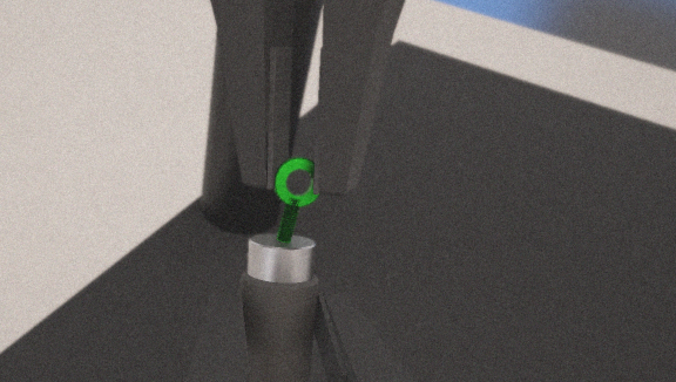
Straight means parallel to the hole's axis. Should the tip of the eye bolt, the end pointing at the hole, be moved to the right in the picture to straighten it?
Yes
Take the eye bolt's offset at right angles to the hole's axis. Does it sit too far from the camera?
No.
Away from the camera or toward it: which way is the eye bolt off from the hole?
toward
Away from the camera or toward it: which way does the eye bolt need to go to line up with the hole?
away
